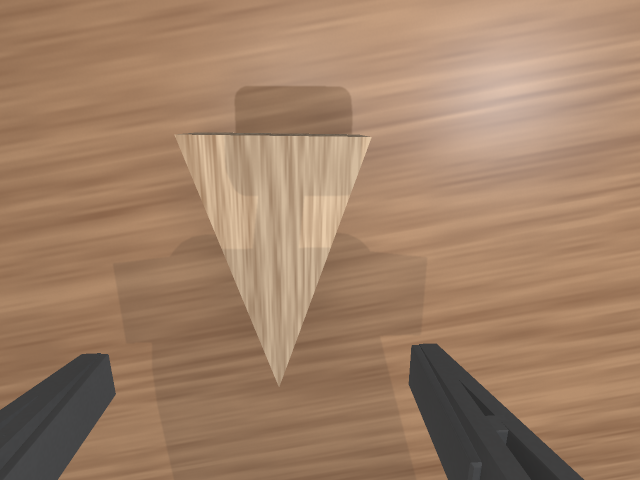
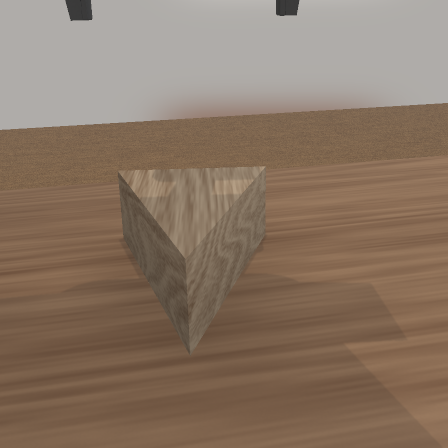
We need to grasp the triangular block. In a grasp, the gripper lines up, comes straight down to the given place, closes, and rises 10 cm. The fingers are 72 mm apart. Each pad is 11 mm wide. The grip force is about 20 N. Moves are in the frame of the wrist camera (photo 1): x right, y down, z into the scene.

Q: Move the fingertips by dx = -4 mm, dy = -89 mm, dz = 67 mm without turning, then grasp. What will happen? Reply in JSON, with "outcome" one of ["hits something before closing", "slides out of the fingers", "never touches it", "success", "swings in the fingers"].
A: {"outcome": "never touches it"}
